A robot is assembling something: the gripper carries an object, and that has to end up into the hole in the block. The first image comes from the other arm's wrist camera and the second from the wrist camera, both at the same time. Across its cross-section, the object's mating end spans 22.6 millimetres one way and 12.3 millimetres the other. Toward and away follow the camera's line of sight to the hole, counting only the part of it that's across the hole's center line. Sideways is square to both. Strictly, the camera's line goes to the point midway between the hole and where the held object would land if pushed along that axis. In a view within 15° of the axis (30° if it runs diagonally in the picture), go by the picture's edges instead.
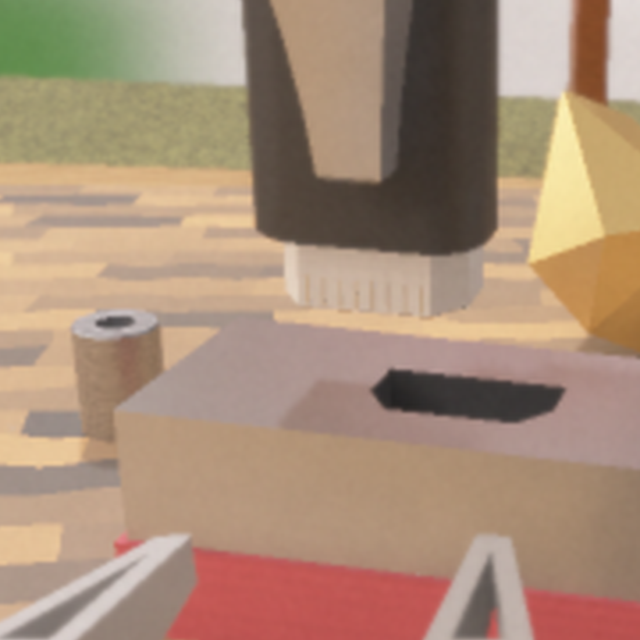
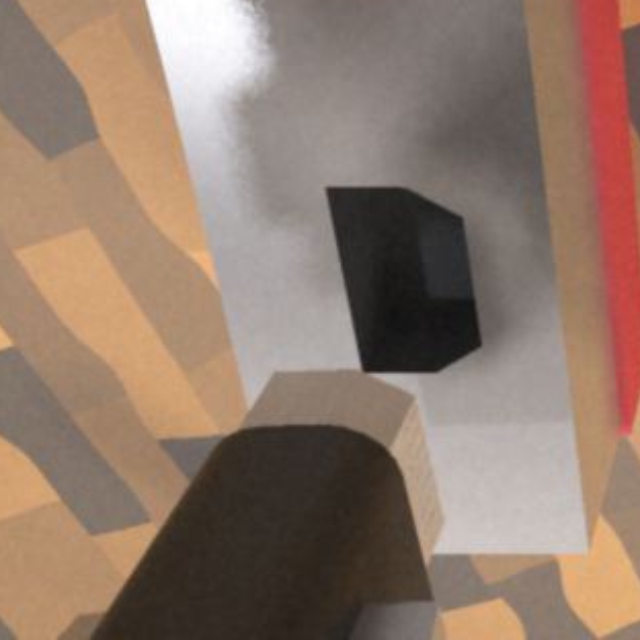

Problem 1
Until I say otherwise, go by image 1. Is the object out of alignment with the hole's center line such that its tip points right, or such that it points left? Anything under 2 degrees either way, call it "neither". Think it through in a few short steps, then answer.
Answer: Tip at [380, 297]
10 mm back along its center line: [378, 217]
If it were straight, that would be at [378, 217]
The difference has a component of 0.0 px left
At about 8.61 px/mm, that's 0.0 / 8.61 = 0.0 mm
Its tail end leans asin(0.0 / 10) = 0° that way
So: neither
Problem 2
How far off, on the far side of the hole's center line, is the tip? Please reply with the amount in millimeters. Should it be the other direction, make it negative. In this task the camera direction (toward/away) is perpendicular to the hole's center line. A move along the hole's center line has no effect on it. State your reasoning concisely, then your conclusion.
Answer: Image 1: tip at [380, 297], hole at [464, 396]
Image 2: tip at [367, 460], hole at [408, 283]
Let g be the gap along the axis, d the offset away from image 1's camera, and s the offset to the right in image 1
s ≈ -10.0 mm
In image 1 it looks 12.1 mm out along the axis: 0.92 g + 0.39 d + 0.01 s = 12.1
In image 2 it looks 4.6 mm across the axis (right is positive): -0.67 d - 0.74 s = 4.6
Solving: g = 11.5 mm, d = 4.2 mm
So: 4.2
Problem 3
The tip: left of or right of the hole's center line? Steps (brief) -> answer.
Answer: Tip at [380, 297], hole at [464, 396]
Gap along the axis ≈ 11.5 mm
Pushed straight in, it lands at [382, 384]
Its miss has a component of 82.1 px left
Scale that way ≈ 8.19 px/mm
Offset = 82.1 / 8.19 = 10.0 mm
So: left
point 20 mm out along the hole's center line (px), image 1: [464, 239]
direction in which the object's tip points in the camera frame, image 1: [-0.06, 0.92, 0.38]
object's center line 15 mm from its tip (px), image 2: [290, 613]
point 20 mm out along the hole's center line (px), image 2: [317, 449]
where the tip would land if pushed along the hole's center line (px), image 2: [413, 367]
